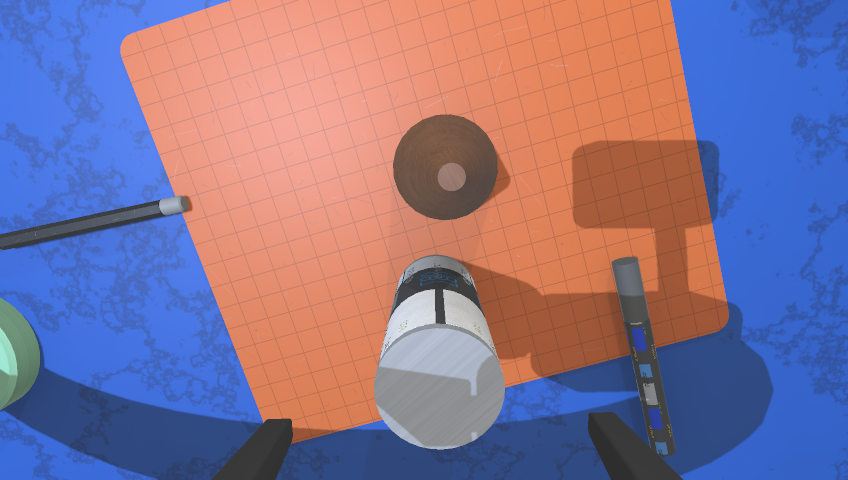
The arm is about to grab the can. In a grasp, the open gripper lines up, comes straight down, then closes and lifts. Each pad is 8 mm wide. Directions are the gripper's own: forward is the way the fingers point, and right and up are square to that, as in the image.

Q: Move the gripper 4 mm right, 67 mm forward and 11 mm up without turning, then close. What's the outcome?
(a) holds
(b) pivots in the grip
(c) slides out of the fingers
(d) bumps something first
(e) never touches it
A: c
